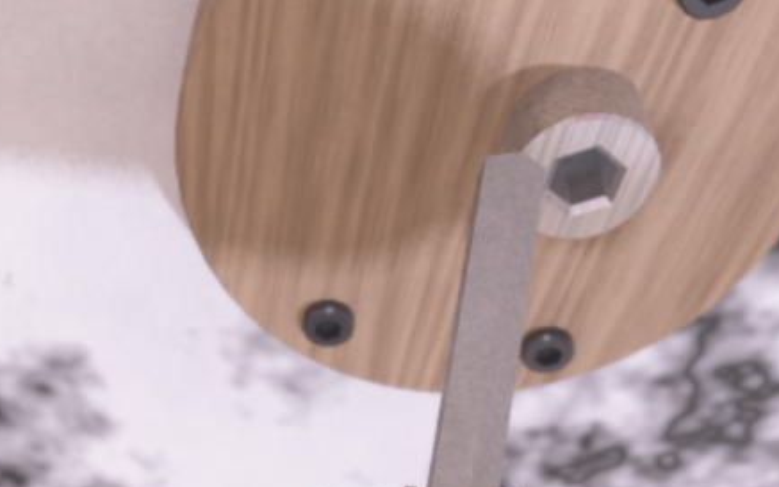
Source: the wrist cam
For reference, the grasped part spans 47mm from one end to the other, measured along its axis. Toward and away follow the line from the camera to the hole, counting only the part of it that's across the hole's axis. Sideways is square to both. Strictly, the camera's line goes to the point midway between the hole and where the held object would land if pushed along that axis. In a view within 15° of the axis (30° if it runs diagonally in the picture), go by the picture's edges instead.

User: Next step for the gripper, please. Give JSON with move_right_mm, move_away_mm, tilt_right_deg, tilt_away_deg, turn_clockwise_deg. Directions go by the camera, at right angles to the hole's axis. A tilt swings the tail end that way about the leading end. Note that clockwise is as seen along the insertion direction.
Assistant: {"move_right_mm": 6.3, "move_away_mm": 8.4, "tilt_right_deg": 14, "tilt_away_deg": -16, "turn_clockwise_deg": 0}

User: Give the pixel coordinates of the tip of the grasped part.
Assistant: (511, 169)

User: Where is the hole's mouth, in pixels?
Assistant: (583, 182)

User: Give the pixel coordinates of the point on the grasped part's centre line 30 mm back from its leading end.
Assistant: (465, 466)

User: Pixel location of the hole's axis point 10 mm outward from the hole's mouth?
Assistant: (596, 245)

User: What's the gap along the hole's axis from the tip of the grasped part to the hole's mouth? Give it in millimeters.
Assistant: 7 mm

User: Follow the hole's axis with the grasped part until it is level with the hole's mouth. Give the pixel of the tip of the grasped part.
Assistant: (506, 128)
